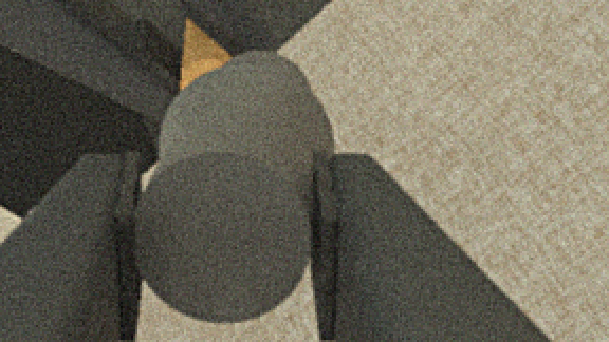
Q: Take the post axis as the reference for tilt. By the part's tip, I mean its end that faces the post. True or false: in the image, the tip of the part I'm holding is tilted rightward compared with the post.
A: True
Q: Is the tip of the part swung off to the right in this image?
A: Yes.
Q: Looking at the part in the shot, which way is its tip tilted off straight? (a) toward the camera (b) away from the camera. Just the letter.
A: b
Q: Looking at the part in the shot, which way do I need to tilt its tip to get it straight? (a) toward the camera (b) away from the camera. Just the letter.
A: a
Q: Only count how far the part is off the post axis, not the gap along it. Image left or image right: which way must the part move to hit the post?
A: Image left
